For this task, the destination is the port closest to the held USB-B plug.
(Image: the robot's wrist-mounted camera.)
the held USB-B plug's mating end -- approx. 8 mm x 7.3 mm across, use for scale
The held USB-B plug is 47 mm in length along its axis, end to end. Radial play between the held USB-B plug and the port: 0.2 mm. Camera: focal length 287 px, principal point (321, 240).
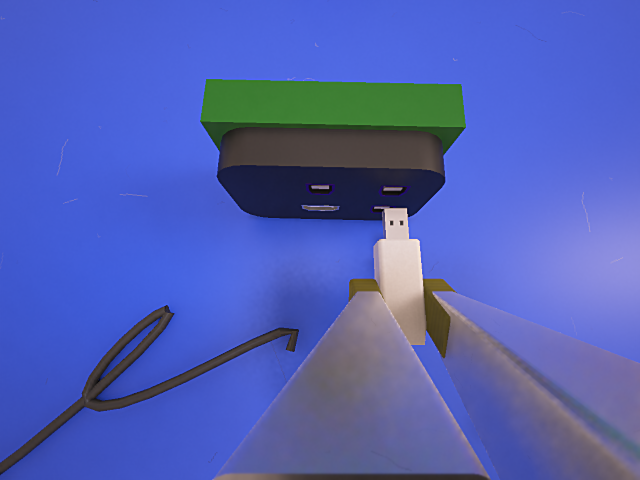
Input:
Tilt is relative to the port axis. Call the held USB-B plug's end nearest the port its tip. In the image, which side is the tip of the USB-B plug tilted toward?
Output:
Left
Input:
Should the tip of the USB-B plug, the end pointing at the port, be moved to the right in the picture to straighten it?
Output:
Yes
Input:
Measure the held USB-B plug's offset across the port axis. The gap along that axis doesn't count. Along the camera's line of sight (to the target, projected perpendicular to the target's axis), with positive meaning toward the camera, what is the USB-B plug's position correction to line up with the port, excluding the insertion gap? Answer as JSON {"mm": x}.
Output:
{"mm": 3}
